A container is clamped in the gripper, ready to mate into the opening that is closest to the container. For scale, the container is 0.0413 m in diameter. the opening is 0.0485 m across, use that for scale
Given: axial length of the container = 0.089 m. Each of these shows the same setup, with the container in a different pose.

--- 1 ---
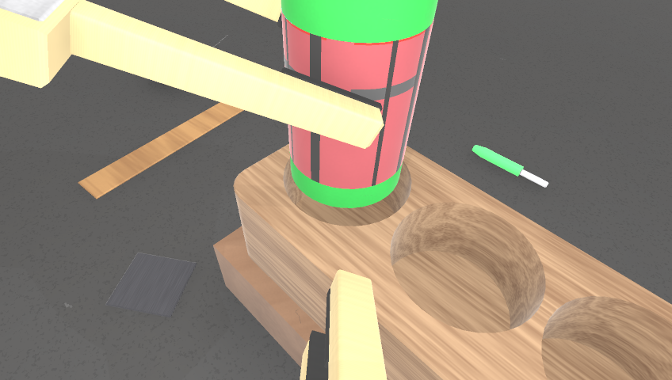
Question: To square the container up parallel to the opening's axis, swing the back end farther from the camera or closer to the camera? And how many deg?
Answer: 0 deg
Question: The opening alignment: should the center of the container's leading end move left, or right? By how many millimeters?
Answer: Right, 1 mm
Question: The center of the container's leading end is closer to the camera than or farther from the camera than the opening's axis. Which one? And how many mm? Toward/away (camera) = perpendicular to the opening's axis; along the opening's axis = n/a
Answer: Farther, 2 mm

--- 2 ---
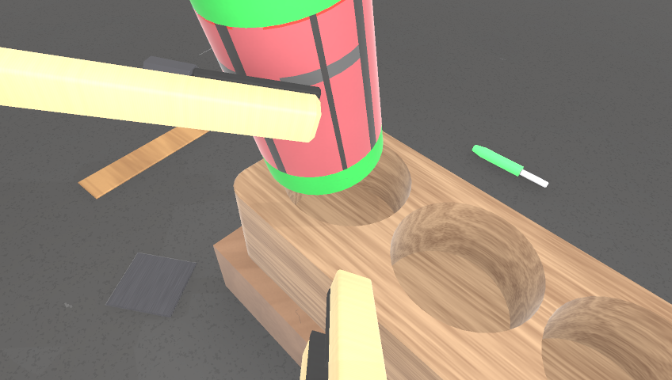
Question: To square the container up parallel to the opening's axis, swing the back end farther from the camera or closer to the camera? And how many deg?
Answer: Farther, 9 deg
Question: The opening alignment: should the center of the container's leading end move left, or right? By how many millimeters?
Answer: Right, 9 mm
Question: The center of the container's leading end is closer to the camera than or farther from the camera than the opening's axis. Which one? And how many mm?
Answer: Closer, 1 mm

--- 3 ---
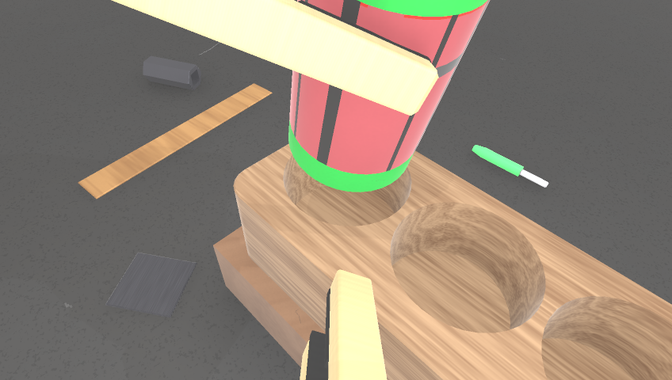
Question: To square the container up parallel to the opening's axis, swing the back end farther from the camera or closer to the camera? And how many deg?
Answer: Farther, 10 deg
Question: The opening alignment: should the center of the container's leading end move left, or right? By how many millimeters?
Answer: 0 mm
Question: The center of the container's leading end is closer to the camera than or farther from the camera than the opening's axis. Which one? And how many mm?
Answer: Closer, 4 mm

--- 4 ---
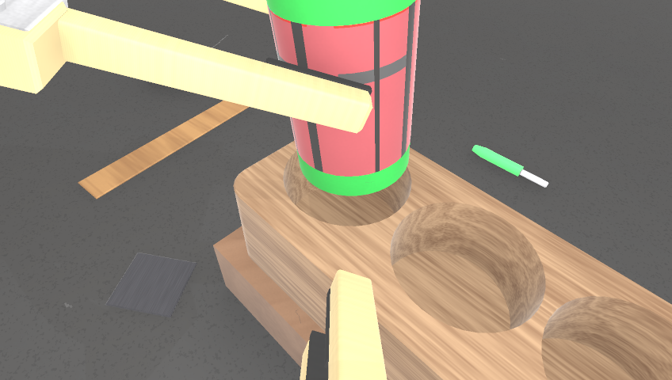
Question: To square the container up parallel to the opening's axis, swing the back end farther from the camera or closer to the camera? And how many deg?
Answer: Farther, 1 deg
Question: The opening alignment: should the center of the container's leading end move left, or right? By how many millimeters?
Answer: Left, 2 mm
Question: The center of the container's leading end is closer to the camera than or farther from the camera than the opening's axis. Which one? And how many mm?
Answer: Farther, 5 mm

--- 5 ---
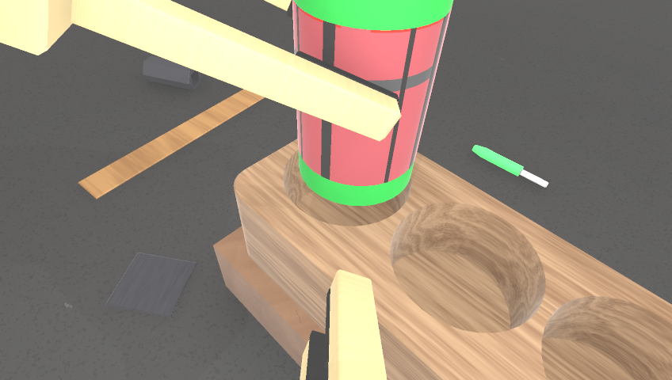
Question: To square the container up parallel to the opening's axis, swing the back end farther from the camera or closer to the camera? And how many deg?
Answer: 0 deg
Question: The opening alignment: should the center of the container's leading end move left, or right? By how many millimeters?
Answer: Left, 2 mm

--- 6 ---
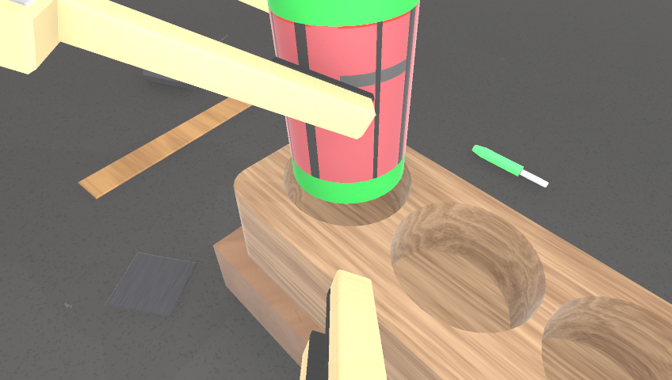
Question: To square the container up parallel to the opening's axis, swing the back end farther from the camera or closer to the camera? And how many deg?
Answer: Closer, 3 deg
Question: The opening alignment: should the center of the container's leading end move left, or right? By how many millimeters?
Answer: 0 mm
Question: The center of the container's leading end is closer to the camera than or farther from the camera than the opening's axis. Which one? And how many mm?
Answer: Farther, 2 mm

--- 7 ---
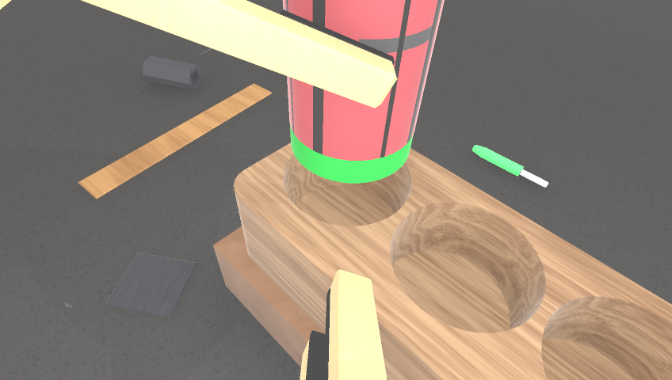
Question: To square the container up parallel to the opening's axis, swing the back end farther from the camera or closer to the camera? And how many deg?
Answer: 0 deg
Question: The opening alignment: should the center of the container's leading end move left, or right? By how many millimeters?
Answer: 0 mm
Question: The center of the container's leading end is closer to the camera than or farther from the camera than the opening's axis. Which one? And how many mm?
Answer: 0 mm

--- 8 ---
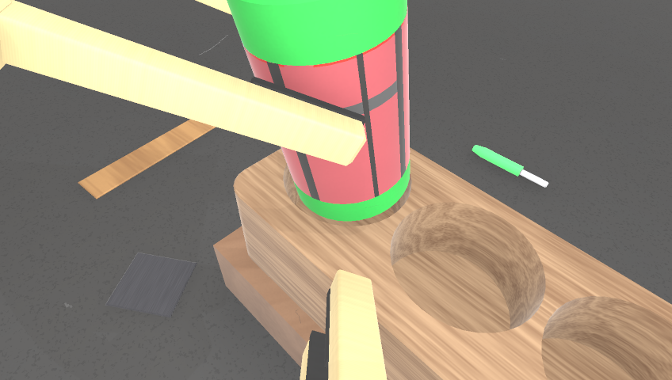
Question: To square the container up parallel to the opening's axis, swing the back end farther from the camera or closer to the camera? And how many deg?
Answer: Farther, 5 deg
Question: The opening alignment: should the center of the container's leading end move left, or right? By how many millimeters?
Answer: Left, 2 mm
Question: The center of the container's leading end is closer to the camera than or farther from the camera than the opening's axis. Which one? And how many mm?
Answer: Closer, 5 mm
